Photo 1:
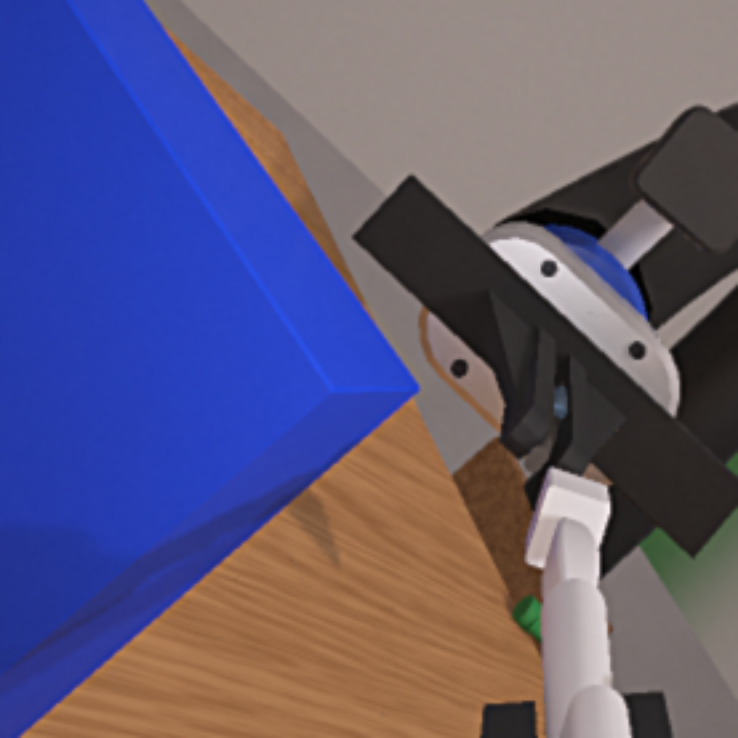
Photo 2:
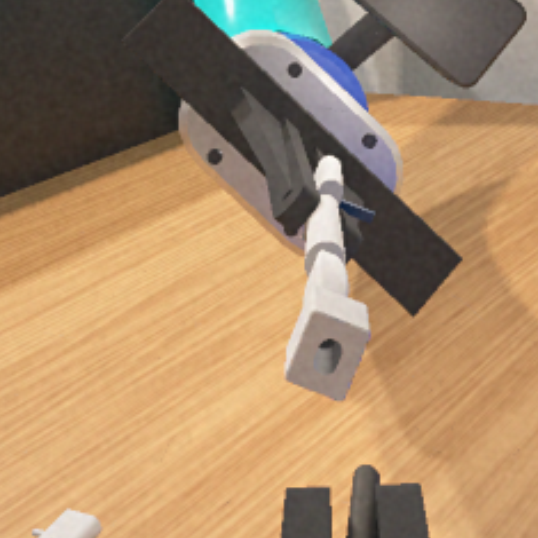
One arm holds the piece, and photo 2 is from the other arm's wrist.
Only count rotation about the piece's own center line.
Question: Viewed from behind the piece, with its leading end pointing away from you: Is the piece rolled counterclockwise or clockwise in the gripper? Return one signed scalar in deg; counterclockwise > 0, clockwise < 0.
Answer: -21

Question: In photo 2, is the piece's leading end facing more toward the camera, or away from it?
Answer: Toward

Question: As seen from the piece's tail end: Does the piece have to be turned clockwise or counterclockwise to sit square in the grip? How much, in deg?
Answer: Counterclockwise, 21°

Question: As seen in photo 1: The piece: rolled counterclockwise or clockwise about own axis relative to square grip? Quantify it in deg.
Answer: Clockwise, 21°

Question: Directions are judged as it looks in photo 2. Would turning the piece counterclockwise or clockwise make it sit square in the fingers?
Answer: Clockwise
